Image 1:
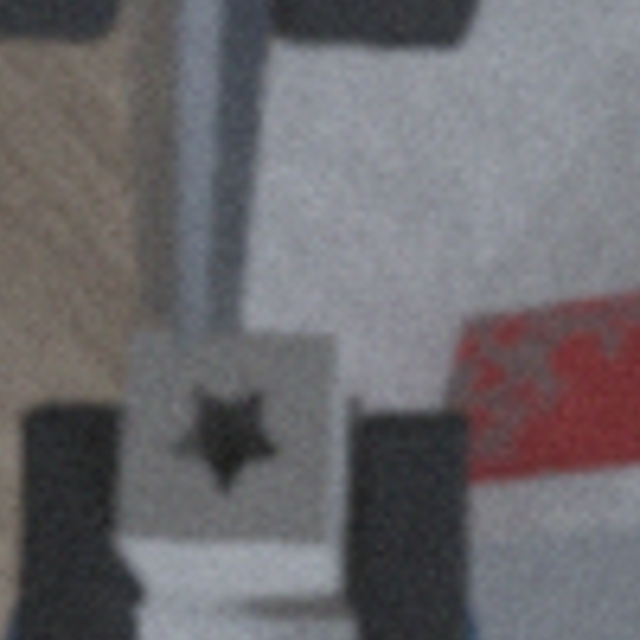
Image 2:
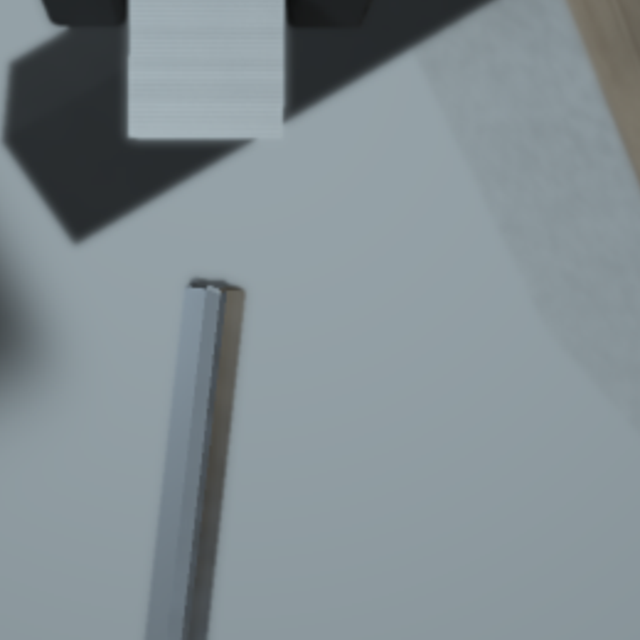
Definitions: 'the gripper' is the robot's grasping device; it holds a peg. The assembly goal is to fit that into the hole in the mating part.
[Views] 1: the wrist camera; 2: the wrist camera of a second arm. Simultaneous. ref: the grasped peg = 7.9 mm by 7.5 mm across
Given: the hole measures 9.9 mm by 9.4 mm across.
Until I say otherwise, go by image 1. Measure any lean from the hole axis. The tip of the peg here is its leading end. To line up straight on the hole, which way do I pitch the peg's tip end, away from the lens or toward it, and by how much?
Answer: Toward the lens, 2°
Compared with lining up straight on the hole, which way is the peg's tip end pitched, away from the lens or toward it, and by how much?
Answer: Away from the lens, 2°
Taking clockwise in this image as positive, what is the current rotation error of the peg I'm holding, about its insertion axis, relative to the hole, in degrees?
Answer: +10°
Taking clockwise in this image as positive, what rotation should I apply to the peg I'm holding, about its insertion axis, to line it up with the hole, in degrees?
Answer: -10°
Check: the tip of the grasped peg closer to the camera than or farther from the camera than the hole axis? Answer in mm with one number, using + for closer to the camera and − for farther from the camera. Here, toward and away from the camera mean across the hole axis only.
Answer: -5.1
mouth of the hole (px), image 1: (227, 435)
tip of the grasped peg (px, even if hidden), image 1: (193, 310)
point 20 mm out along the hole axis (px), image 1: (204, 370)
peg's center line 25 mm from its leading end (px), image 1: (196, 201)
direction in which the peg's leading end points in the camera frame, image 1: [-0.03, 0.38, 0.92]
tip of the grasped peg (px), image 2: (214, 282)
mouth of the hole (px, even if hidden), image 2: (205, 135)
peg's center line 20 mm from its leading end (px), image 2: (195, 445)
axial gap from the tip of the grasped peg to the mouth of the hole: 18.6 mm
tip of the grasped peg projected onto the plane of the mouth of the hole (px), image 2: (215, 133)
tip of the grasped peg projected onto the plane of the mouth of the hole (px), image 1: (216, 374)
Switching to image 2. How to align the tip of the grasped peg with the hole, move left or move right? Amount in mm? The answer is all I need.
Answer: 1.1 mm left
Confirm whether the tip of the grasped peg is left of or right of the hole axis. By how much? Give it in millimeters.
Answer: 1.1 mm right
